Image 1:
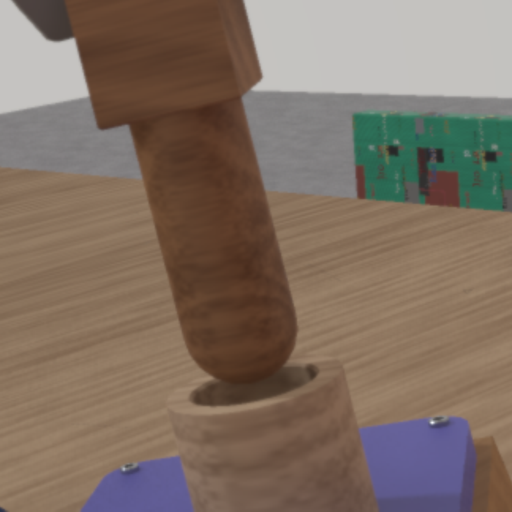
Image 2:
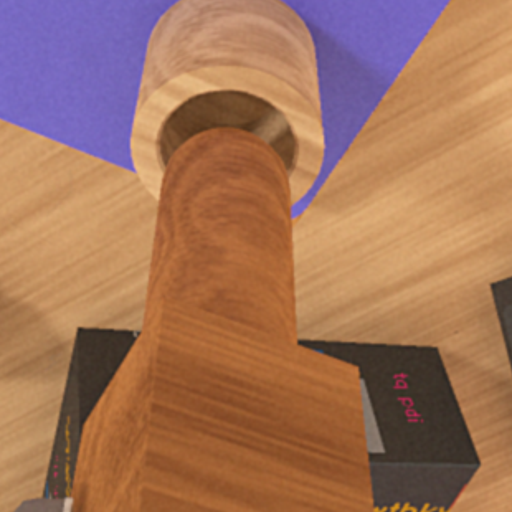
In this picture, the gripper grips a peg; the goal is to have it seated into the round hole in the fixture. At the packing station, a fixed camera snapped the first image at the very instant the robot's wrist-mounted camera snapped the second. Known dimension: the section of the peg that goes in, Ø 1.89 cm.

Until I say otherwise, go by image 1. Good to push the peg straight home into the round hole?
Yes. It's lined up and straight, so push it straight in.
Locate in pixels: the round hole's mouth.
[253, 383]
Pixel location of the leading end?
[253, 380]
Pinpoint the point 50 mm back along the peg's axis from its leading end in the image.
[179, 89]
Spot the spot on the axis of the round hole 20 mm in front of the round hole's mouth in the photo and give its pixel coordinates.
[224, 268]
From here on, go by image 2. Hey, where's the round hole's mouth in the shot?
[227, 150]
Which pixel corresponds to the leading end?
[227, 155]
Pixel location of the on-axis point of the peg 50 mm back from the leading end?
[216, 411]
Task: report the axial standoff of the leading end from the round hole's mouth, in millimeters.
1 mm
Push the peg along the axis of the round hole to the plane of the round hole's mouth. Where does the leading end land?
[227, 153]
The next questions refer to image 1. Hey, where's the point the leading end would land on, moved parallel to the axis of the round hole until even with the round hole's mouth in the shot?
[254, 384]
